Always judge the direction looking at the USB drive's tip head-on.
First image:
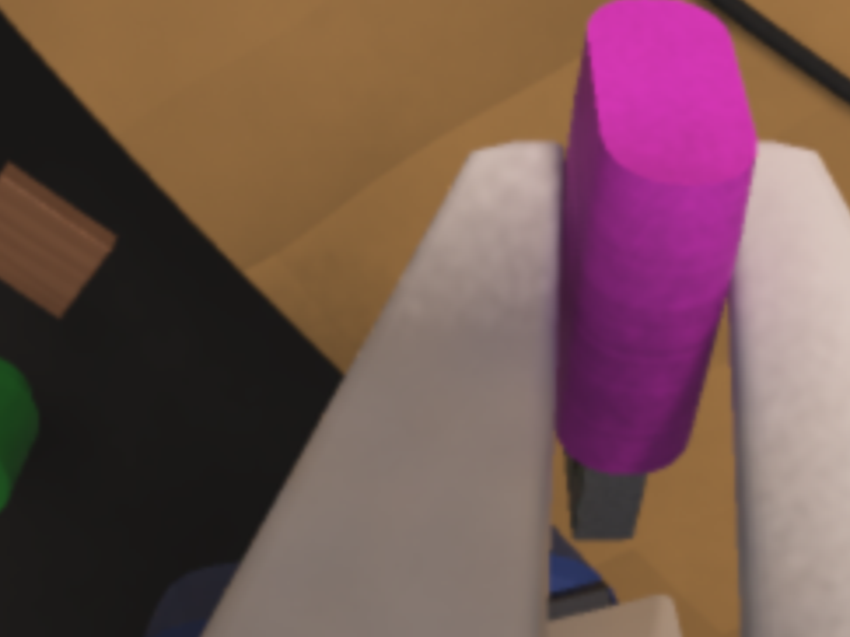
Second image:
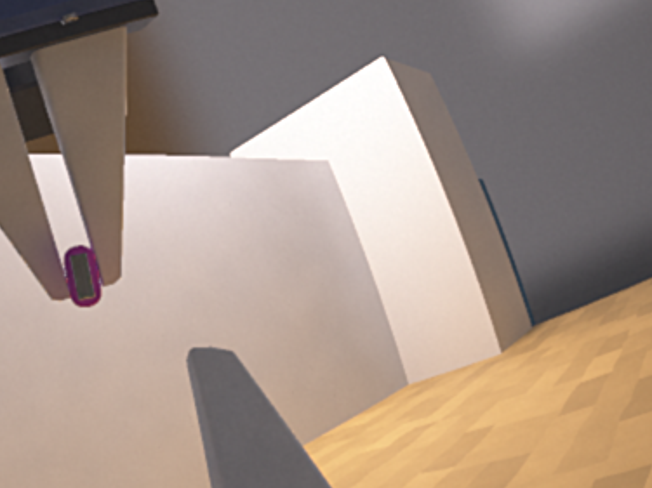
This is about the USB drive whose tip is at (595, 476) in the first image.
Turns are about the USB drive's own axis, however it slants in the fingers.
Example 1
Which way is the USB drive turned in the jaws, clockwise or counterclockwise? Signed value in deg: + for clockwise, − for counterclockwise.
6
